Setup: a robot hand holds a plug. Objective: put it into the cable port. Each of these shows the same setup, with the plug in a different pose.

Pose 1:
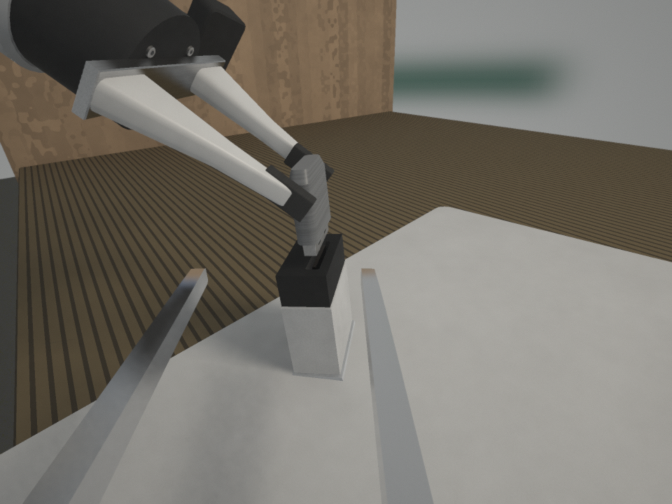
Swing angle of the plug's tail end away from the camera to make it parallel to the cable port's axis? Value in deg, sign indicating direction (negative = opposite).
0
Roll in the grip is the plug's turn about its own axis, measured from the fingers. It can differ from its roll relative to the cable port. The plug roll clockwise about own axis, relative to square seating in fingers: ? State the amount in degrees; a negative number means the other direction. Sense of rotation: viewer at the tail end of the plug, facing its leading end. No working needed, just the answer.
0
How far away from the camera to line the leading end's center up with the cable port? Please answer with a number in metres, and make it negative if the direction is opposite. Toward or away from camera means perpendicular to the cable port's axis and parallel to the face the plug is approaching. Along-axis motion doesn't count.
0.0000
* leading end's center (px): (317, 242)
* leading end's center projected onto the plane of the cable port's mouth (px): (318, 254)

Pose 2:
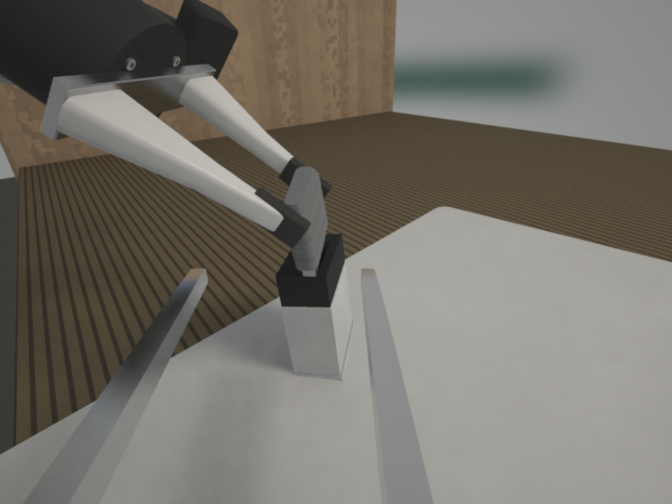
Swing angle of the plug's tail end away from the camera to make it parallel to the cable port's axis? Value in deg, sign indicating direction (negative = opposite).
+17
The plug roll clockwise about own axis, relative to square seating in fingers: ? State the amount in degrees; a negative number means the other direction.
0
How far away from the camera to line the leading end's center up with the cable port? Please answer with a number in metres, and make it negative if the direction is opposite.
+0.0087
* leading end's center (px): (315, 253)
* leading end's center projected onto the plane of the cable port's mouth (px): (316, 261)

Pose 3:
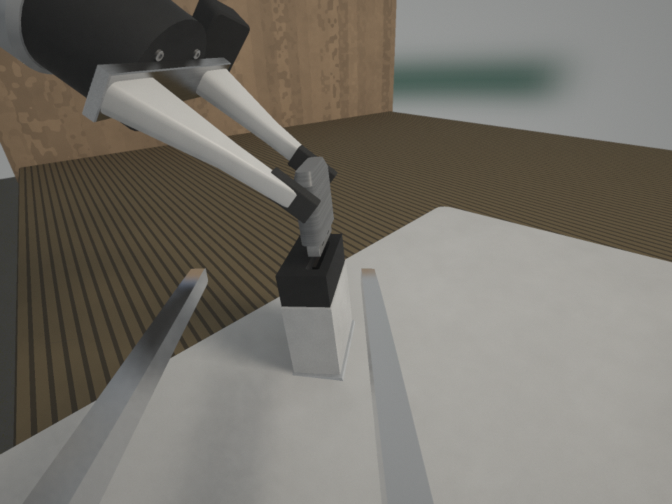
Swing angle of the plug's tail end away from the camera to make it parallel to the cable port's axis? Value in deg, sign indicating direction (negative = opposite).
0
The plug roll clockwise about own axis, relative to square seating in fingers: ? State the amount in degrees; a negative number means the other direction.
0
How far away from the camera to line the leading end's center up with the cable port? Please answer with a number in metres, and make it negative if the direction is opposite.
-0.0025
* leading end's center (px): (320, 243)
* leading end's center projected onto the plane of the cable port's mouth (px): (321, 251)

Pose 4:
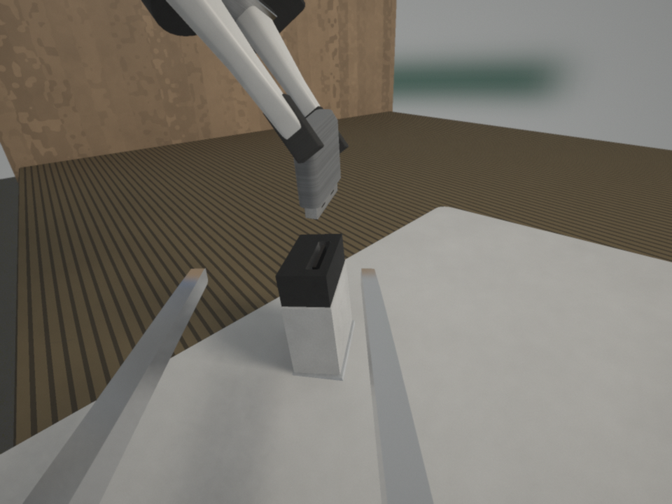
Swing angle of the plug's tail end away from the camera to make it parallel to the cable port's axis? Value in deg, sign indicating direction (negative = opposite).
+9
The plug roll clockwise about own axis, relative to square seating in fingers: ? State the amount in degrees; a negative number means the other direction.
+4
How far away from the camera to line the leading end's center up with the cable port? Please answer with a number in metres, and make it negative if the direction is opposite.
-0.0023
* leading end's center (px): (322, 203)
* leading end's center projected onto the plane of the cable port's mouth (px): (328, 251)

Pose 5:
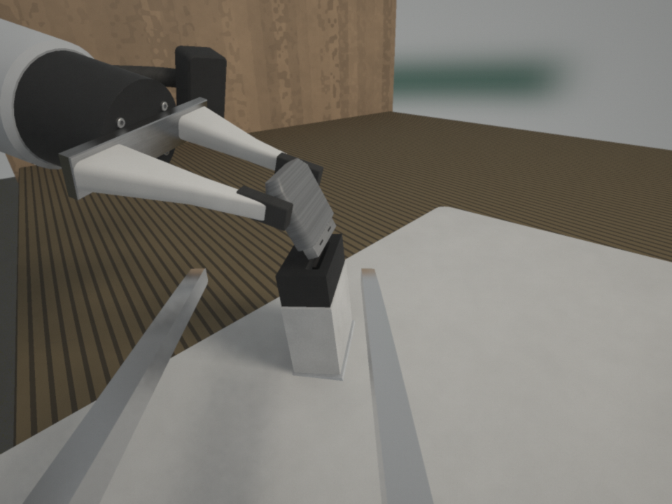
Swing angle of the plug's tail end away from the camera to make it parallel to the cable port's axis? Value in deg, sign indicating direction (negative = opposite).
-3
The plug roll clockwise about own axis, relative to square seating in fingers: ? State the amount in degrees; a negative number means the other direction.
0
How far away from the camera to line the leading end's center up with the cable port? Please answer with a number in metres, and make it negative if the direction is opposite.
+0.0007
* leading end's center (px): (323, 242)
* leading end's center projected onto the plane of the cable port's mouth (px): (324, 254)

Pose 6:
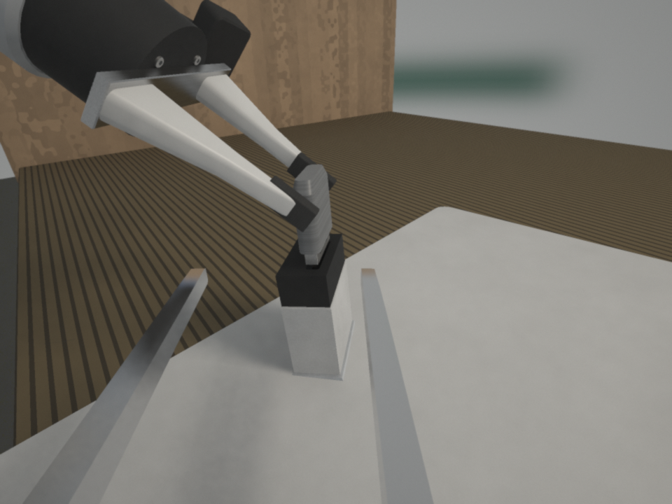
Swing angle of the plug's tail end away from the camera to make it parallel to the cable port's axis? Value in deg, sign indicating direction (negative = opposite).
0
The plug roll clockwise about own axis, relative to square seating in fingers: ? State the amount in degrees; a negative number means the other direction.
0
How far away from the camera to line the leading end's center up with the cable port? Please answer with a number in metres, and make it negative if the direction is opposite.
0.0000
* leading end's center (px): (318, 250)
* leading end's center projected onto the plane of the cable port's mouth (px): (319, 254)

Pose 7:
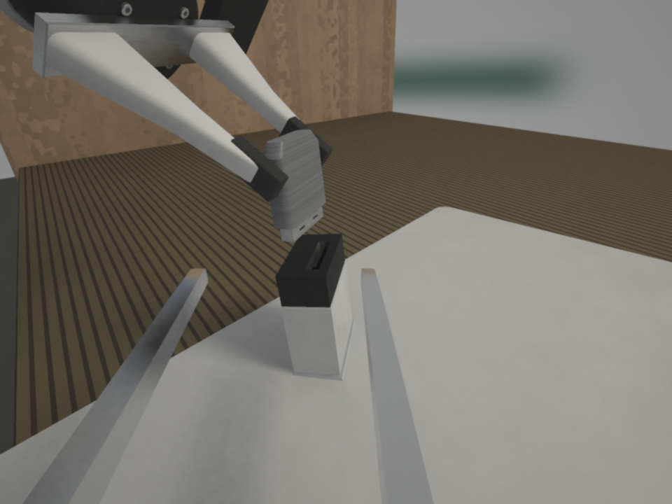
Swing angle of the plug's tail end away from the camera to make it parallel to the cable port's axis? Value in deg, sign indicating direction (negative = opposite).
-1
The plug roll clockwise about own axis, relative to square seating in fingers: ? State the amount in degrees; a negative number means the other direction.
0
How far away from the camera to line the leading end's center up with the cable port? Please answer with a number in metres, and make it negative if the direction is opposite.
+0.0156
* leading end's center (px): (303, 228)
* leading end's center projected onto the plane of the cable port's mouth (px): (310, 268)
